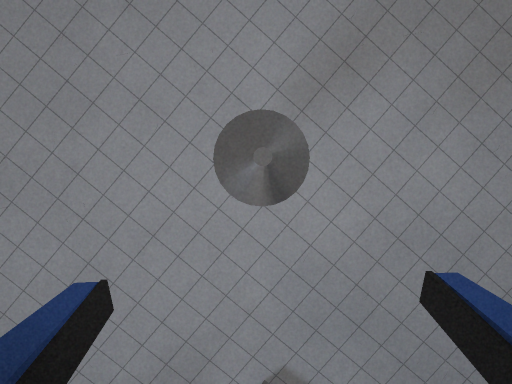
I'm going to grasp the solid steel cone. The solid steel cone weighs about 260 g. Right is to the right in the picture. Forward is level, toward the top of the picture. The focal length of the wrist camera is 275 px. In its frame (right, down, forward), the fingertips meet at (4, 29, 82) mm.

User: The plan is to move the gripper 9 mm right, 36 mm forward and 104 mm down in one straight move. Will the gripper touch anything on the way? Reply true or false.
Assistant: false

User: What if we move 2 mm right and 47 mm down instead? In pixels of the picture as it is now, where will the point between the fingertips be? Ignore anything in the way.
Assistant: (266, 248)

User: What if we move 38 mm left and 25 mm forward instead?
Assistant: (137, 207)

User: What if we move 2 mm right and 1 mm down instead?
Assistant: (273, 289)

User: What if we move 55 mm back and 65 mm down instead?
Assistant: (260, 339)

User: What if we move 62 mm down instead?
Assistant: (260, 240)

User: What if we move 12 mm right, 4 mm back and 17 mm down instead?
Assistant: (299, 281)

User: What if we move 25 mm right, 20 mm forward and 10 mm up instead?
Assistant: (367, 232)

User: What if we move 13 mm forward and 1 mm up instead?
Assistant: (268, 249)
